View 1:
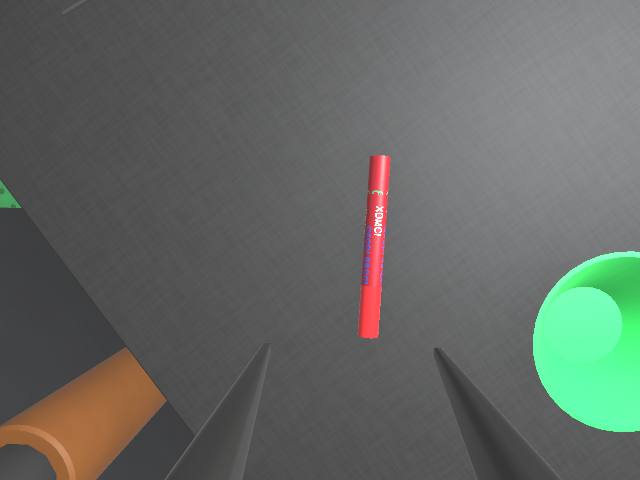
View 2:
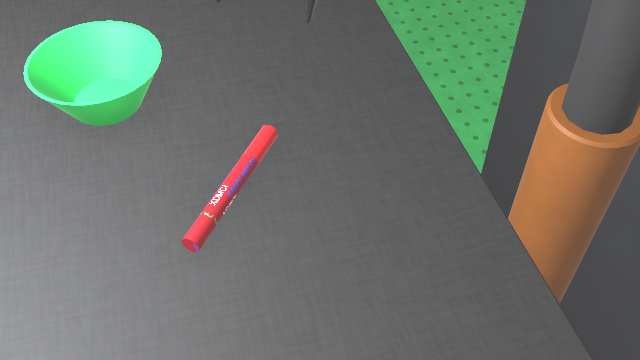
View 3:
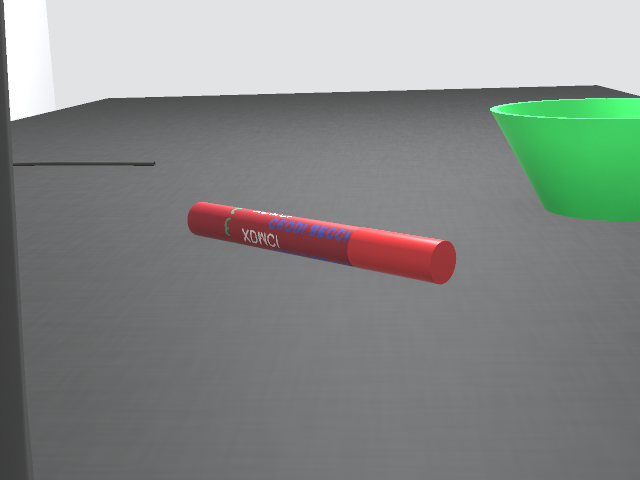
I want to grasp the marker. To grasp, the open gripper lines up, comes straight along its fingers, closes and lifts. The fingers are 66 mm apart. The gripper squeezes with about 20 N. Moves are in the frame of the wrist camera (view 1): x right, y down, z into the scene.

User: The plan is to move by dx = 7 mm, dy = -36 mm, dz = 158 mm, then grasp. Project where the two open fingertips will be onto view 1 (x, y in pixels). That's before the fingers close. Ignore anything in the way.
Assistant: (302, 249) and (387, 252)

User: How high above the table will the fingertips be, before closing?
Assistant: 8 mm

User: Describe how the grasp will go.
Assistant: It's held firmly, and lifts cleanly.

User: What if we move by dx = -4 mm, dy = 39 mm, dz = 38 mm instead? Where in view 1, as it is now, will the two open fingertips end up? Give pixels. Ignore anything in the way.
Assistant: (271, 406) and (404, 410)

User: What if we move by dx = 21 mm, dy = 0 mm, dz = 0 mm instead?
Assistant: (320, 347) and (484, 351)
